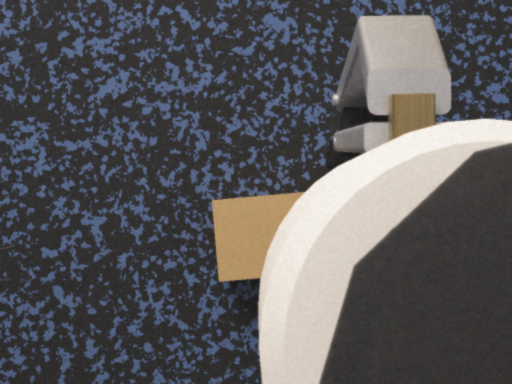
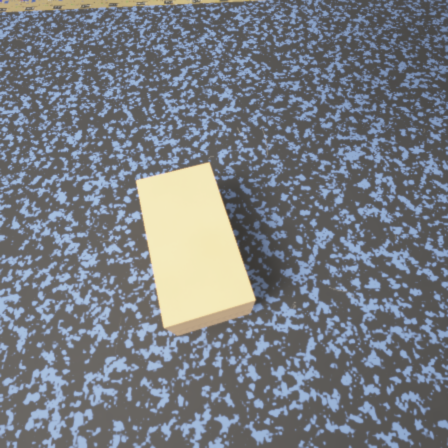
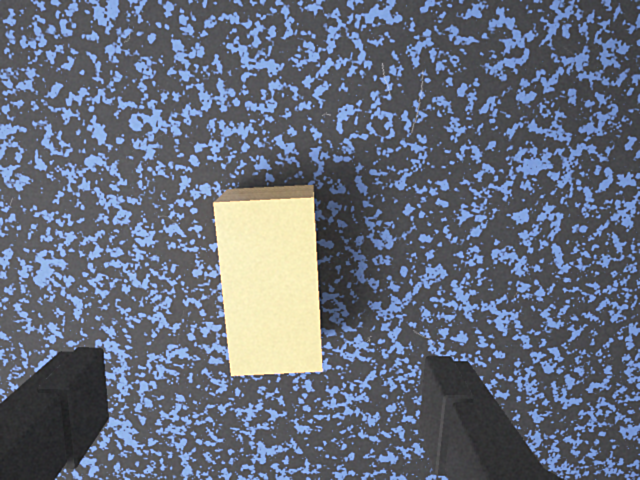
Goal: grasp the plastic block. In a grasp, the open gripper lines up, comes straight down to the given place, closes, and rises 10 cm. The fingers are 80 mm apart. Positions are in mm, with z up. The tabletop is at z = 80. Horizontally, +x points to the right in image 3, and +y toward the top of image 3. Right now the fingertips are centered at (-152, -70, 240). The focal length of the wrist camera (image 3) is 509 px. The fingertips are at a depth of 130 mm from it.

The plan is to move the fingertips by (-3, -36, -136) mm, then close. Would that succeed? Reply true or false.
true

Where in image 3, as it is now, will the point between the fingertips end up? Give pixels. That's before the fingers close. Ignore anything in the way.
(284, 310)

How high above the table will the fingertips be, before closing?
25 mm

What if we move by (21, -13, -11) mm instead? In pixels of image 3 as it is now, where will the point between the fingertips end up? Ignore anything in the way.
(344, 407)

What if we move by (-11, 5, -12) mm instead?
(230, 349)
